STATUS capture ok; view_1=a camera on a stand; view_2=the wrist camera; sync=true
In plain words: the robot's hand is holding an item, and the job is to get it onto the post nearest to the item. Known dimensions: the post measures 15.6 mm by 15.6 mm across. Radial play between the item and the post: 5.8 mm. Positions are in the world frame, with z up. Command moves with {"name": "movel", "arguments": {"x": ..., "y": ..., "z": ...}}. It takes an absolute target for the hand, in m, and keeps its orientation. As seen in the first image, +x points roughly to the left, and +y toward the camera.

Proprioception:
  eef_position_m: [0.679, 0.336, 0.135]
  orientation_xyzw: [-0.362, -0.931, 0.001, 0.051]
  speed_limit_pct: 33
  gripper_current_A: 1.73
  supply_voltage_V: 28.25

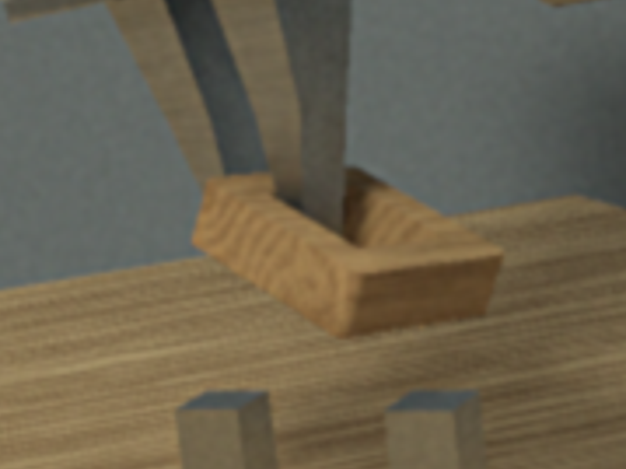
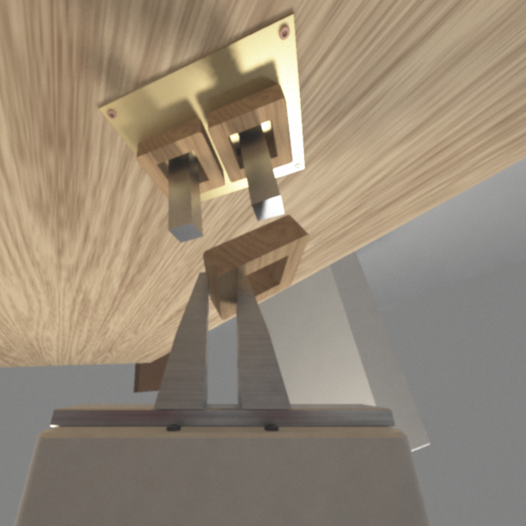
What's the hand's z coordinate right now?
0.135
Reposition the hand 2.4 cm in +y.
{"name": "movel", "arguments": {"x": 0.679, "y": 0.360, "z": 0.135}}
